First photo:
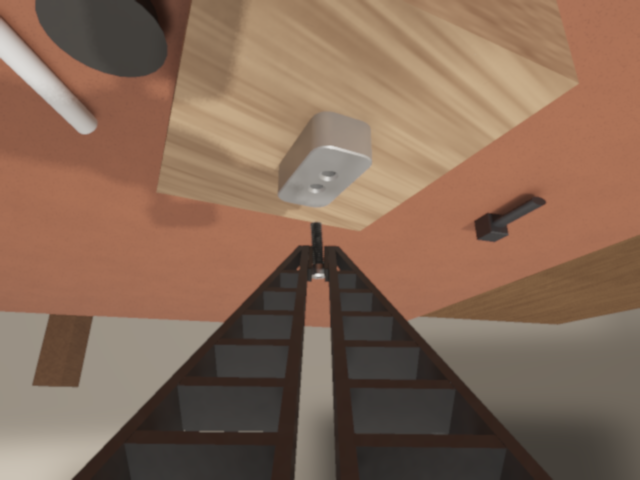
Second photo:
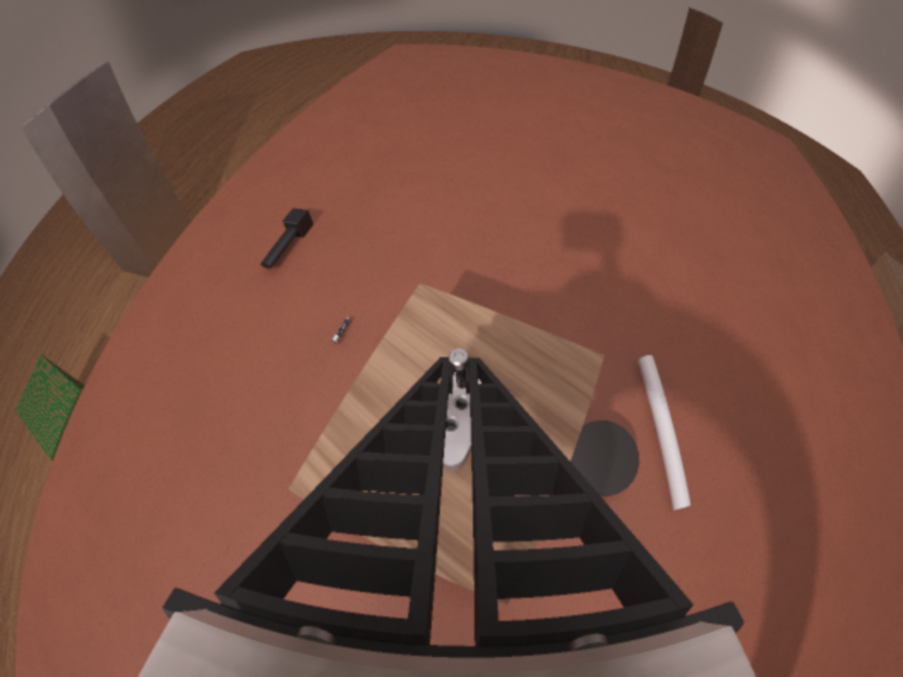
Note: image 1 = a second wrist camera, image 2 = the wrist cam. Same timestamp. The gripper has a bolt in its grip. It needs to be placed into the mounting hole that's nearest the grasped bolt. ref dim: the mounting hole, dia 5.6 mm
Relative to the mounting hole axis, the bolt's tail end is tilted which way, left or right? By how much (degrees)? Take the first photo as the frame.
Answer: Right, 4°
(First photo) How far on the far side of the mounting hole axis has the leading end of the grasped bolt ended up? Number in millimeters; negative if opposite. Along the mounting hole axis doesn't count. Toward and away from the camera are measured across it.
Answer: 3
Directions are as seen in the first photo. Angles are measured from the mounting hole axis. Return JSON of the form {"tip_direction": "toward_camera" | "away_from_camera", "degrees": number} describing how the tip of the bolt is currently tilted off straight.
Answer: {"tip_direction": "toward_camera", "degrees": 6}
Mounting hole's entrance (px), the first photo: (316, 188)
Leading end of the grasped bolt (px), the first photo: (315, 223)
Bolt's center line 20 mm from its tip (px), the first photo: (318, 271)
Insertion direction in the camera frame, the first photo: [0.01, -0.93, 0.36]
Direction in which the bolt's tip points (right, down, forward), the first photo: [-0.06, -0.96, 0.26]
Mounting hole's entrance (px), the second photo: (461, 402)
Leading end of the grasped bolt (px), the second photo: (462, 384)
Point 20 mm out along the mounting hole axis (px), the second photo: (462, 385)
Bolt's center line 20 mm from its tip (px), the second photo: (459, 359)
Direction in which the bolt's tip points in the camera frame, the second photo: [0.08, 0.60, 0.80]
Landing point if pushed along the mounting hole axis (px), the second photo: (461, 396)
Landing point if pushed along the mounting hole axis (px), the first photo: (316, 191)
